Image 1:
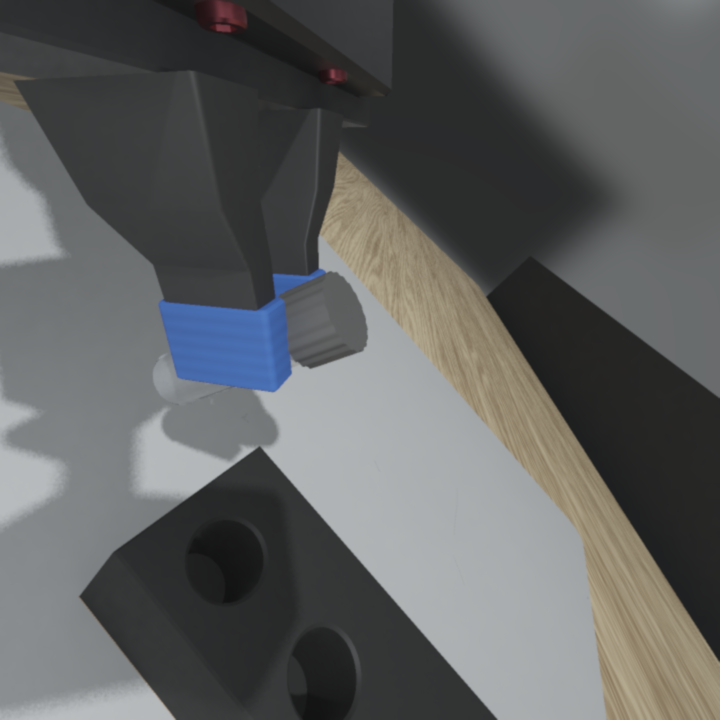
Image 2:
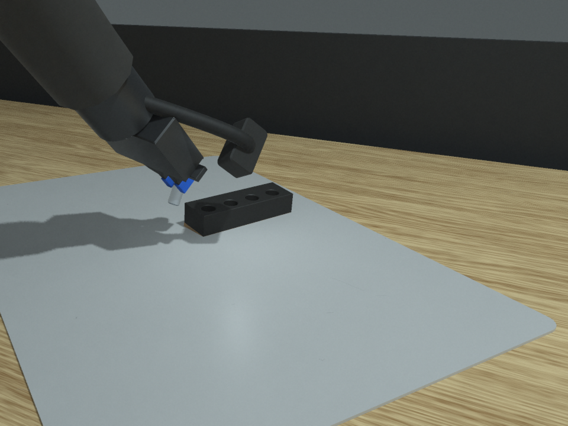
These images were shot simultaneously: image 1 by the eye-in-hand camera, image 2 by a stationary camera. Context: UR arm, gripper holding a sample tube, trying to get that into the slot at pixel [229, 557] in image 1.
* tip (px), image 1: (175, 379)
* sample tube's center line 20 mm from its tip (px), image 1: (242, 352)
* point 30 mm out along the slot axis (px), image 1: (309, 489)
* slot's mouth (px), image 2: (208, 208)
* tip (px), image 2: (173, 204)
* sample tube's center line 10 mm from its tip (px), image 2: (176, 195)
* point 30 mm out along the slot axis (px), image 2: (209, 182)
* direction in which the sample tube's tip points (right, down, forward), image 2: [-0.33, 0.94, 0.07]
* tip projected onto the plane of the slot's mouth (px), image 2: (173, 211)
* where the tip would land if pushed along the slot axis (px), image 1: (162, 401)
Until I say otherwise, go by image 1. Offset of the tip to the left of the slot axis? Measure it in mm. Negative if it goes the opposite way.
32
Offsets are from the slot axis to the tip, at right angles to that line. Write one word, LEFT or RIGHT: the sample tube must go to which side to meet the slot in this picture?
RIGHT
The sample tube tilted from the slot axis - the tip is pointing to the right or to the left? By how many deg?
25 deg left
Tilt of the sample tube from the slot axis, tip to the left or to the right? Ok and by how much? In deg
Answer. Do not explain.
25 deg left
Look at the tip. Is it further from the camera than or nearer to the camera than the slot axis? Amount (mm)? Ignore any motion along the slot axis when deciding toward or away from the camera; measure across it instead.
21 mm further
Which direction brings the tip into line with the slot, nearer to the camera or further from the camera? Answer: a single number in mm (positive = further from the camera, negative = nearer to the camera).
-21
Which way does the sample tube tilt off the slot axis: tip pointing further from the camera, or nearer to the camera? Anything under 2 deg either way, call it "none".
none
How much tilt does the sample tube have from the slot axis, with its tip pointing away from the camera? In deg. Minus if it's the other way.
1
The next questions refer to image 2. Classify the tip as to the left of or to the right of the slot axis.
left
